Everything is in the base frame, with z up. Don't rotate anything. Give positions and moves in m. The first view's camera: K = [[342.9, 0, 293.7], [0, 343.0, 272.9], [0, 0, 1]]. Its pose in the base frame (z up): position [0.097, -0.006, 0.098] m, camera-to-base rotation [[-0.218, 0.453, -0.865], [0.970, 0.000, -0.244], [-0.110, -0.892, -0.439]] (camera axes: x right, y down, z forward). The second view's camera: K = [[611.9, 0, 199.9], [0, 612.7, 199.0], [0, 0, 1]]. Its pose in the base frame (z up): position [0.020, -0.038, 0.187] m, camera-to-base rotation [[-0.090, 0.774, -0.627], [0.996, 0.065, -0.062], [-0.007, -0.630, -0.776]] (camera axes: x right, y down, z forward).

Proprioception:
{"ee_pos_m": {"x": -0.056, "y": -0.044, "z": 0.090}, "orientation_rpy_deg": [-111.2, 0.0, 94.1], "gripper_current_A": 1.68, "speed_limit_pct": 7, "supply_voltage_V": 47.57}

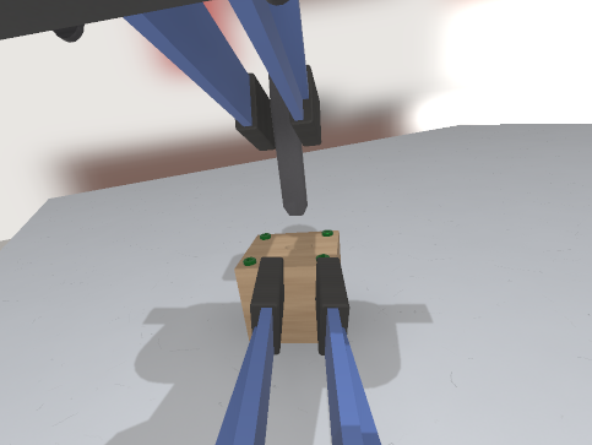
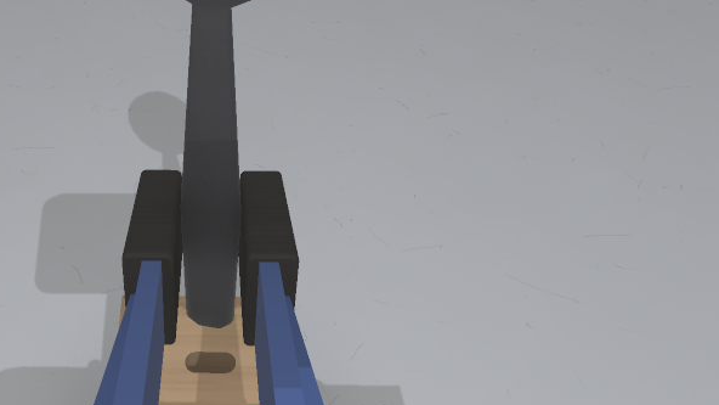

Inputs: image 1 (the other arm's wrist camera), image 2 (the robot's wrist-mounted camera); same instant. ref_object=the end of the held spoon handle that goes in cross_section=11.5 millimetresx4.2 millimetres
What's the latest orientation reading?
[-111.2, 0.0, 94.1]
